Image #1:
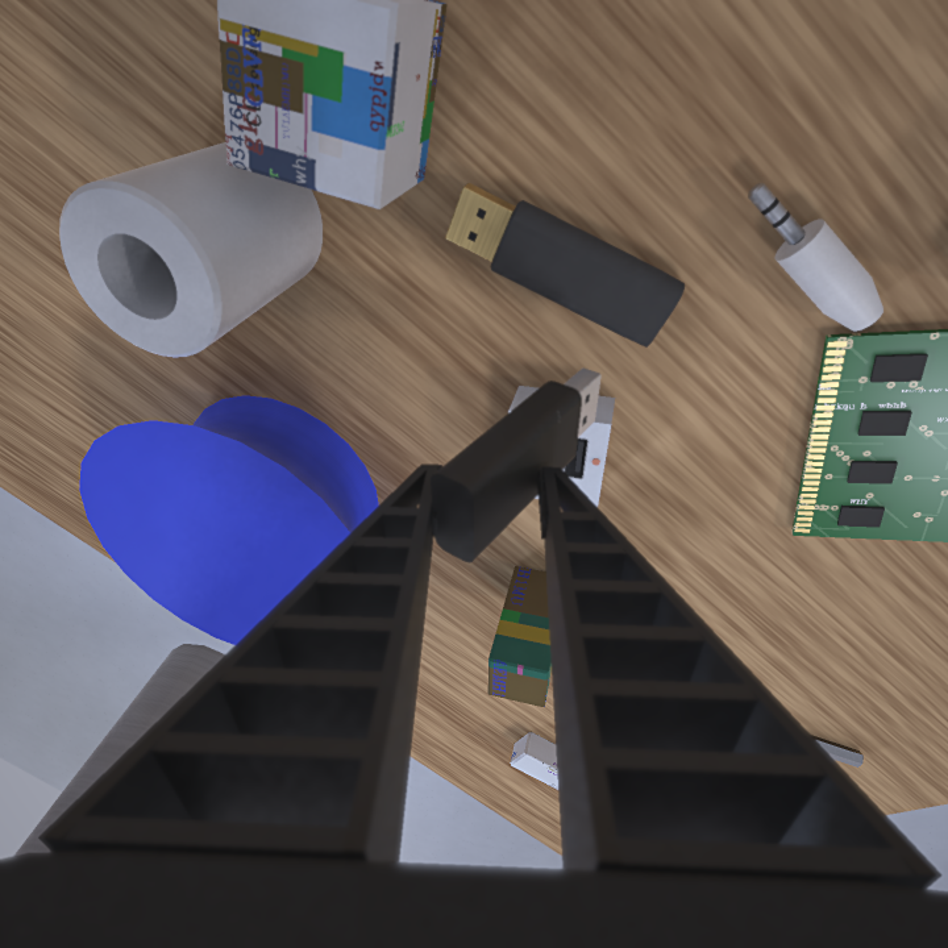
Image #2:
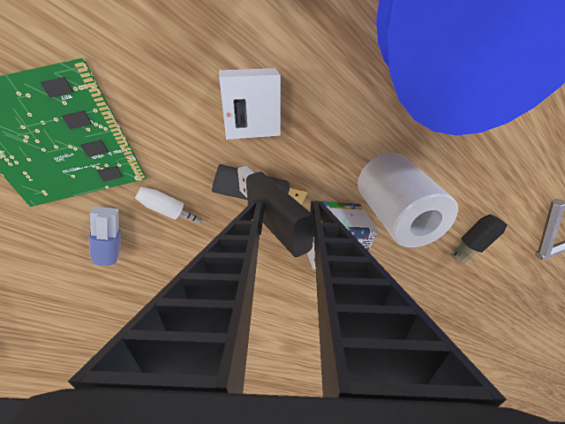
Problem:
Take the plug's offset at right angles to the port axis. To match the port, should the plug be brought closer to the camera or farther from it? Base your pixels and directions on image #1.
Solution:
Farther
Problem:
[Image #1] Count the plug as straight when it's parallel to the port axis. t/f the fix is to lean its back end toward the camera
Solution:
true
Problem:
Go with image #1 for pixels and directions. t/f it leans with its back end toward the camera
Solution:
false
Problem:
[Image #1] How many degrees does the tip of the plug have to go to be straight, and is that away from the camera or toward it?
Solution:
3°, away from the camera
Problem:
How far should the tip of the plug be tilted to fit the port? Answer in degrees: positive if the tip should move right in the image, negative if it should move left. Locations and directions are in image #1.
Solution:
-21°
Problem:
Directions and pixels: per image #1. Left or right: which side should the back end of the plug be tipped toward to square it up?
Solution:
Right
